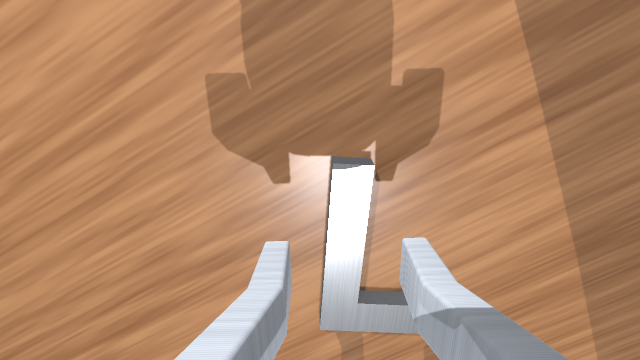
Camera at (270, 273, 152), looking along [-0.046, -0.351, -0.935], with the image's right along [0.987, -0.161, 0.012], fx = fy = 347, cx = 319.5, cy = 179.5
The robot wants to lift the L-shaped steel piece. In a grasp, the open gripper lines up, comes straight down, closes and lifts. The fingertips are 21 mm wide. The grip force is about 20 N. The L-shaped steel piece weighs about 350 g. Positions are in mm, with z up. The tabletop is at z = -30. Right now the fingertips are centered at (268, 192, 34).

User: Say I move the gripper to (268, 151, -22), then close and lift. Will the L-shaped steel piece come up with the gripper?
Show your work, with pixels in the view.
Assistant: Open fingertips: (309, 267) and (383, 265)
Their height above the table: 8 mm
Way in: clear.
The fingers overlap it by 4 mm from their tips.
Width at the pads: 22 mm
Once gripped, the pads press on it head-on.
Weight: about 350 g
Center of mass: (363, 272), 14 mm horizontally from the middle of where it's gripped
The pads can hold that.
Answer: Yes

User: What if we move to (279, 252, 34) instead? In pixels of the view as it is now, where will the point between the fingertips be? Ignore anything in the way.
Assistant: (352, 109)

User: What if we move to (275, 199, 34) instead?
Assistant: (360, 243)

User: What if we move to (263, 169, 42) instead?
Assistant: (342, 322)
